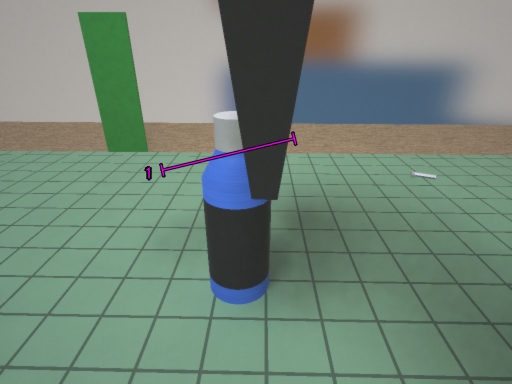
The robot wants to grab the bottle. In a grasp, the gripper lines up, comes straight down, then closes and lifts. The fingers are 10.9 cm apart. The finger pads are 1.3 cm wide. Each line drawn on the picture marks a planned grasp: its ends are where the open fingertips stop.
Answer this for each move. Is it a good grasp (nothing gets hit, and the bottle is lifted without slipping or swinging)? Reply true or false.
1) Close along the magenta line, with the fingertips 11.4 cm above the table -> true
